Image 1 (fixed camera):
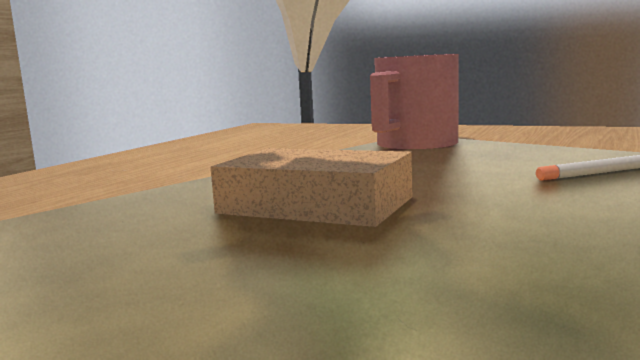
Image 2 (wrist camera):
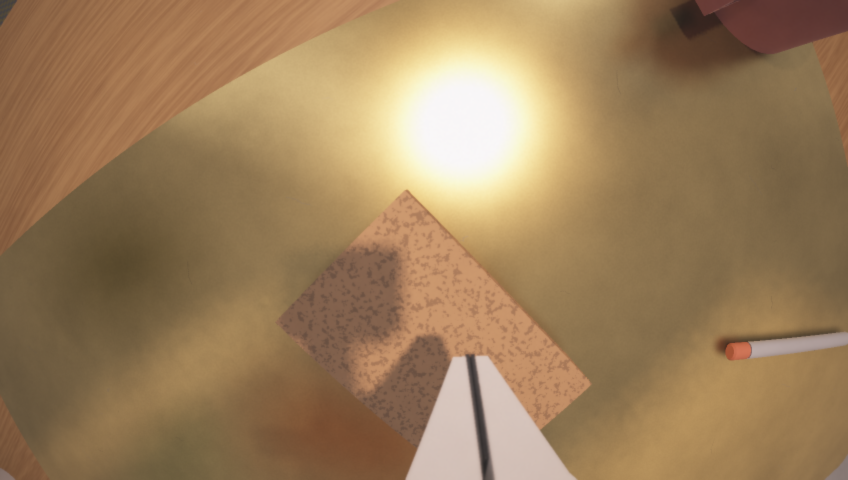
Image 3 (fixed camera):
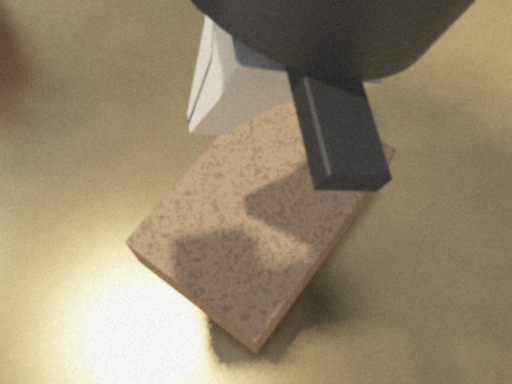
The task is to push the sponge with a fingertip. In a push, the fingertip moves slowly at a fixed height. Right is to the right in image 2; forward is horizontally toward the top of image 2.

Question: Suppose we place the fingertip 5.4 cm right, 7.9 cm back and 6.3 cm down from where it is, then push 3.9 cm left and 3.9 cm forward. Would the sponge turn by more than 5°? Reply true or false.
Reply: false
